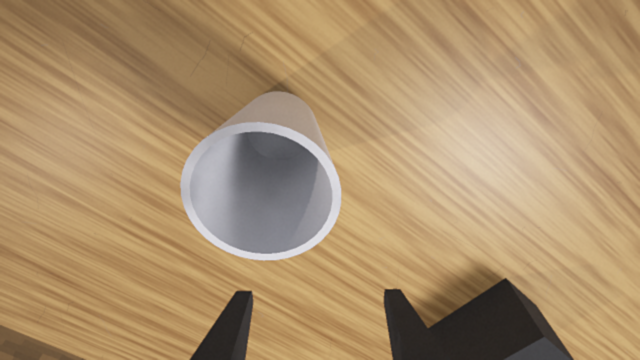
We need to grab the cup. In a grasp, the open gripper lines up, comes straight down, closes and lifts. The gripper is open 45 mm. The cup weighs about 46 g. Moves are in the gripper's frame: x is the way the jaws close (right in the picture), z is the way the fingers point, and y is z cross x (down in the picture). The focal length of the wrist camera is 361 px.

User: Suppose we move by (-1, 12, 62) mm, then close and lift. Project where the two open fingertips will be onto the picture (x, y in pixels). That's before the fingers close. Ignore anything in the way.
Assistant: (271, 220) and (359, 219)

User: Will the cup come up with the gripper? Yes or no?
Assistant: No
